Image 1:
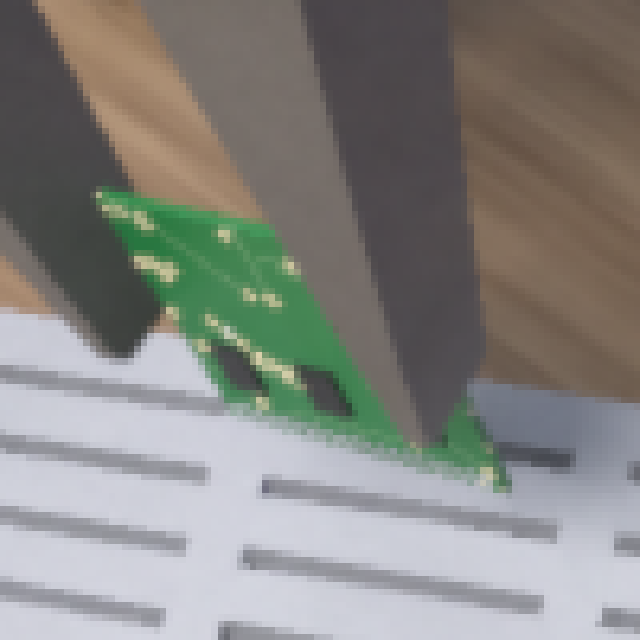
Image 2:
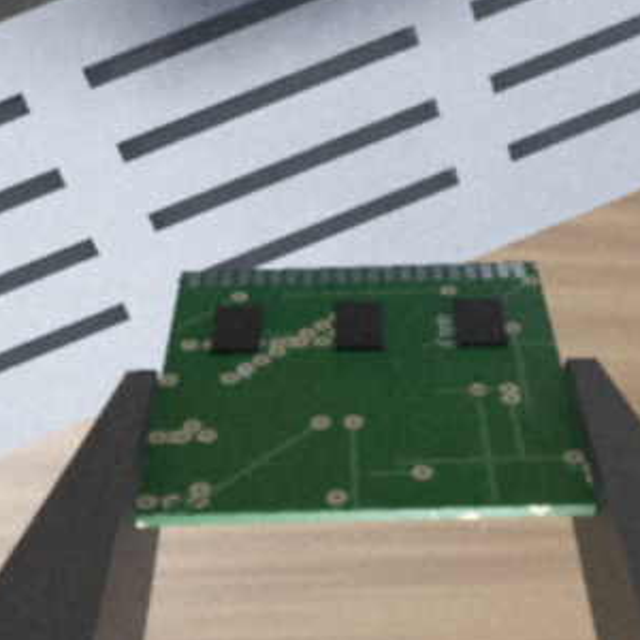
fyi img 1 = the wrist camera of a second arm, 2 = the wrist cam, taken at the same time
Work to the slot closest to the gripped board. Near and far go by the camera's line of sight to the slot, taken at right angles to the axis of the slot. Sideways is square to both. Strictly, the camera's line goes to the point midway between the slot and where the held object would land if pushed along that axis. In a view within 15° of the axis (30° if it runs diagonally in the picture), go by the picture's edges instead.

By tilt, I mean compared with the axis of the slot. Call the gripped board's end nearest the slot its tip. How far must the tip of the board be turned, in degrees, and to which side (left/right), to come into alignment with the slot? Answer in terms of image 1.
12 degrees, left
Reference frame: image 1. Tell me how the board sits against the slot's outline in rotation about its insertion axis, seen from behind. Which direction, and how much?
Clockwise, 15 degrees
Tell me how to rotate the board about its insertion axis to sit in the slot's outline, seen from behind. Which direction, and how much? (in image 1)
Counterclockwise, 15 degrees
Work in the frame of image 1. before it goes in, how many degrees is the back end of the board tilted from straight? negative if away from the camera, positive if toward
-9°
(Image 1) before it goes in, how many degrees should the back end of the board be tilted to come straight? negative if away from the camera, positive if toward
+9°
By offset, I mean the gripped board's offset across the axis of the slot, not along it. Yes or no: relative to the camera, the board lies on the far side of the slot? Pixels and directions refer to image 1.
Yes
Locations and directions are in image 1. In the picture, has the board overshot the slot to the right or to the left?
It has overshot to the right.
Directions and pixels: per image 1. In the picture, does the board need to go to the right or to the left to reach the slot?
It needs to go to the left.
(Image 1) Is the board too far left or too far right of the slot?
right
